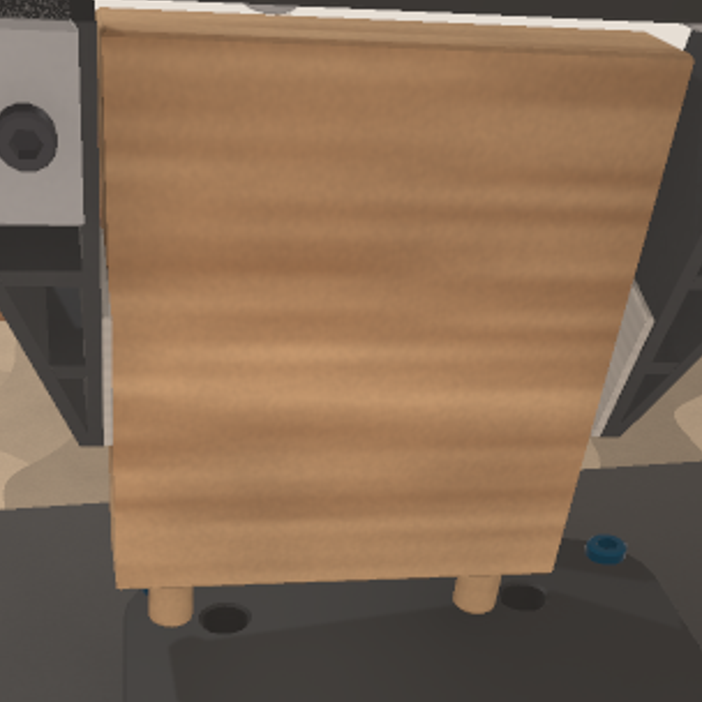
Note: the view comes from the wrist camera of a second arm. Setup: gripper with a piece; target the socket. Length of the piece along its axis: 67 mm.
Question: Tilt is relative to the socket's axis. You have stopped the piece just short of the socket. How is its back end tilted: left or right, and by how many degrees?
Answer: Right, 5°
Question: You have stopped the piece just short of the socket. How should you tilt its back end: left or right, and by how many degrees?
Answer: Left, 5°
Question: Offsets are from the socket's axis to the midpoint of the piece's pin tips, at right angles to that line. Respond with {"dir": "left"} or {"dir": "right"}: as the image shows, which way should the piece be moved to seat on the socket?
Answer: {"dir": "right"}
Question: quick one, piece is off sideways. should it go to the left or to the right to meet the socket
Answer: to the right
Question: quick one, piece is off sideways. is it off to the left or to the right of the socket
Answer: to the left
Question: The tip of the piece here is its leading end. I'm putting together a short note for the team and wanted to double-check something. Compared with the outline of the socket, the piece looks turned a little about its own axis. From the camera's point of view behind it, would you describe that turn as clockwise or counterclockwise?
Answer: Counterclockwise
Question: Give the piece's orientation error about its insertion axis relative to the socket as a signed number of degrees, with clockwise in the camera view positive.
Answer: -4°
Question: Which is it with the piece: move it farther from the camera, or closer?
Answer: Move it farther from the camera, 4.3 mm.
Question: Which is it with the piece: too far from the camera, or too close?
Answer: Too close to the camera, 4.3 mm.
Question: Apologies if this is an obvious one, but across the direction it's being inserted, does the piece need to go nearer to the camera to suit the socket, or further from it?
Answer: further
